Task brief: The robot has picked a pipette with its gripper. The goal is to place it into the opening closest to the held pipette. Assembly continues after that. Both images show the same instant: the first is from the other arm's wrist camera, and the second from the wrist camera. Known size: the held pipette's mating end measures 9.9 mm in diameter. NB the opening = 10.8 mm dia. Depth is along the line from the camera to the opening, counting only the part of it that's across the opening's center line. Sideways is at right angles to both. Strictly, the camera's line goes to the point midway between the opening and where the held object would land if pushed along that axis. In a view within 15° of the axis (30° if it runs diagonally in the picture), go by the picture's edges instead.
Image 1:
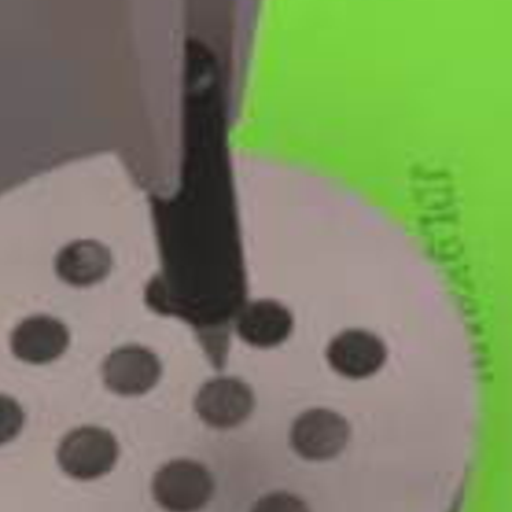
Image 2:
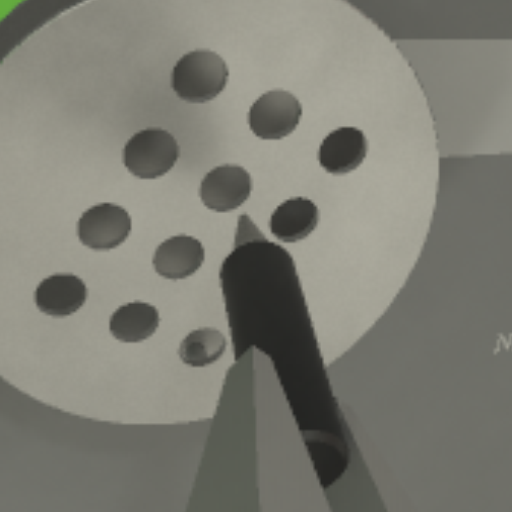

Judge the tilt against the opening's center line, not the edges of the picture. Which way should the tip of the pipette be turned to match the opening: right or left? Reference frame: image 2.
Left
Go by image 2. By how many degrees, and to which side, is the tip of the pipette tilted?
9° to the right
